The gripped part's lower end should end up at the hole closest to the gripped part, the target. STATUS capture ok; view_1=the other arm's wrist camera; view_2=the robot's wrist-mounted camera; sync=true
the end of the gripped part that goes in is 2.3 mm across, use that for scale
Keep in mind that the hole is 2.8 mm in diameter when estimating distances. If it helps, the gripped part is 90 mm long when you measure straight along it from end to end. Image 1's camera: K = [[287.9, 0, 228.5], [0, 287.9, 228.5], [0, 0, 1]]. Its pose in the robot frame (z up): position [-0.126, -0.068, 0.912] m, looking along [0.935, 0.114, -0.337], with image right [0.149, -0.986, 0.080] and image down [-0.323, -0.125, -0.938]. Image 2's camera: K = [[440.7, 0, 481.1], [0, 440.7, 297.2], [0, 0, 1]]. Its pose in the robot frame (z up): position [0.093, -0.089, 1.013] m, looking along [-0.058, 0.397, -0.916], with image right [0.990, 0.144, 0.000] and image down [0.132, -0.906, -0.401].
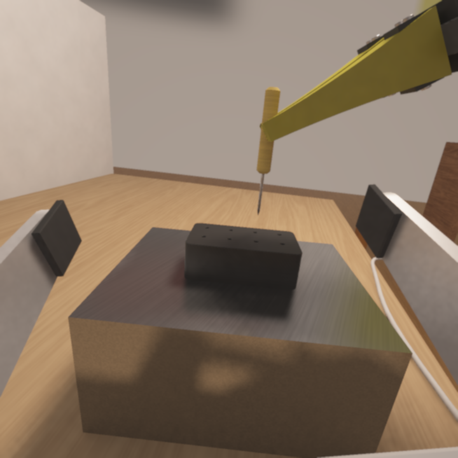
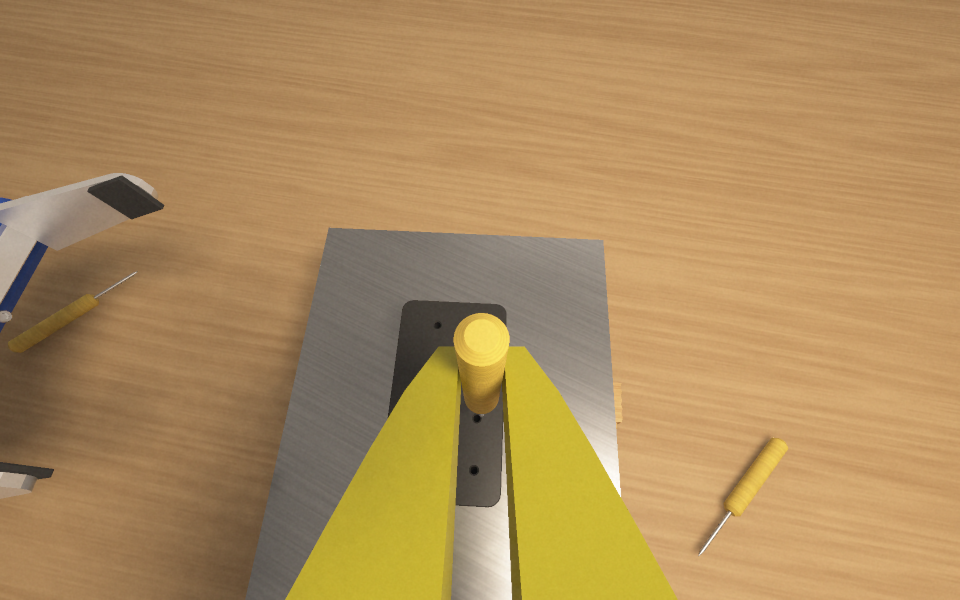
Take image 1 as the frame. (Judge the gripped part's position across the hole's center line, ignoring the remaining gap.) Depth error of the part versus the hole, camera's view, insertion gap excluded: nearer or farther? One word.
farther

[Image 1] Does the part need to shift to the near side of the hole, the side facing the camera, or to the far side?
near

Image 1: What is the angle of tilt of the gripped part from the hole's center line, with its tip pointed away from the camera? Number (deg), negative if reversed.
0
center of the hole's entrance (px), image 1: [255, 232]
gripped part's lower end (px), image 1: [258, 215]
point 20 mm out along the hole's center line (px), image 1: [258, 207]
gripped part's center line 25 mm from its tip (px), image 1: [261, 183]
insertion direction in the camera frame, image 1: [-0.08, 0.94, 0.34]
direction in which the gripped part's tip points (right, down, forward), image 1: [-0.08, 0.94, 0.34]
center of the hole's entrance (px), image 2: [476, 418]
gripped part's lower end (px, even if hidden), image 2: [481, 414]
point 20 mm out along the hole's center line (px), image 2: [476, 409]
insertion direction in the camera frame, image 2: [0.00, 0.40, 0.92]
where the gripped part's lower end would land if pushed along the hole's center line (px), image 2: [481, 420]
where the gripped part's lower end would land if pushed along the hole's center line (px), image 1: [256, 231]
